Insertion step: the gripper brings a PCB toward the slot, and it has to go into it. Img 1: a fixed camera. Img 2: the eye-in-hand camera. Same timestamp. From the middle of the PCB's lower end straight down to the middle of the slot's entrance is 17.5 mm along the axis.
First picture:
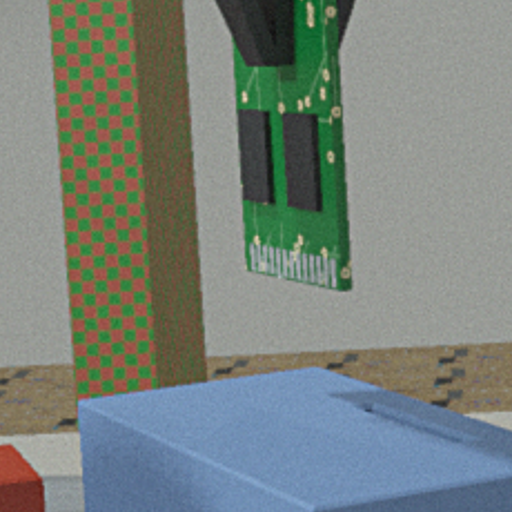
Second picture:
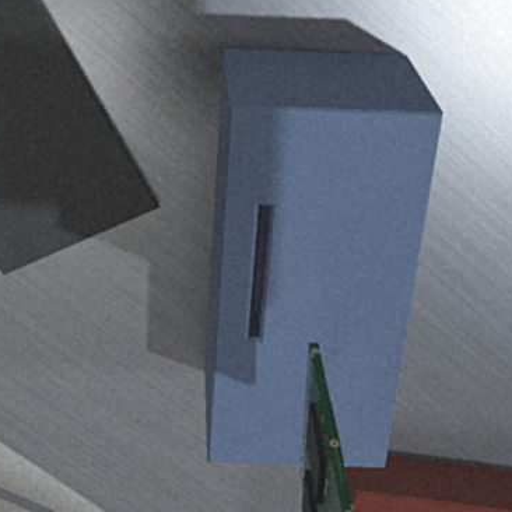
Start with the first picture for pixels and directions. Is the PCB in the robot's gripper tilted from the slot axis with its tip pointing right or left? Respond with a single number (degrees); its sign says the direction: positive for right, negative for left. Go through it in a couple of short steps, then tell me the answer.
Tip at (297, 280)
20 mm back along its center line: (288, 127)
If it were straight, that would be at (288, 127)
The difference has a component of 0.0 px right
At about 7.76 px/mm, that's 0.0 / 7.76 = 0.0 mm
Its tail end leans asin(0.0 / 20) = 0° that way
So: 0
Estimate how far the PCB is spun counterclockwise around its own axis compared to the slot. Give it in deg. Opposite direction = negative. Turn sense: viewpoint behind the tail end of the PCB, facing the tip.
2
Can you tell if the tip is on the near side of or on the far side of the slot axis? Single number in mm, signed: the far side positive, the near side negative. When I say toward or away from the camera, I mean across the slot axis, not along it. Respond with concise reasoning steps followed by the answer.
The first picture: tip at (297, 280), slot at (413, 421)
The second picture: tip at (308, 408), slot at (259, 275)
Let g be the gap along the axis, d the offset away from the first picture's camera, and s the offset to the right in the first picture
s ≈ -13.8 mm
In the first picture it looks 19.1 mm out along the axis: 0.98 g + 0.2 d = 19.1
In the second picture it looks 5.5 mm across the axis (right is positive): -0.57 d - 0.82 s = 5.5
Solving: g = 17.4 mm, d = 10.2 mm
So: 10.2
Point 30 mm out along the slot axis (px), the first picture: (400, 186)
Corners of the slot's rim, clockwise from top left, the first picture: (356, 406), (371, 403), (475, 438), (459, 441)
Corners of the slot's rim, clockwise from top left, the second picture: (258, 206), (271, 206), (259, 339), (248, 339)
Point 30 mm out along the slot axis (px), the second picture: (274, 388)
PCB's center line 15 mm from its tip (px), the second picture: (320, 476)
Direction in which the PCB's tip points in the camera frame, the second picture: [0.00, -0.40, 0.92]
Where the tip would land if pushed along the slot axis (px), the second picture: (297, 342)
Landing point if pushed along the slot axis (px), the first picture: (305, 413)
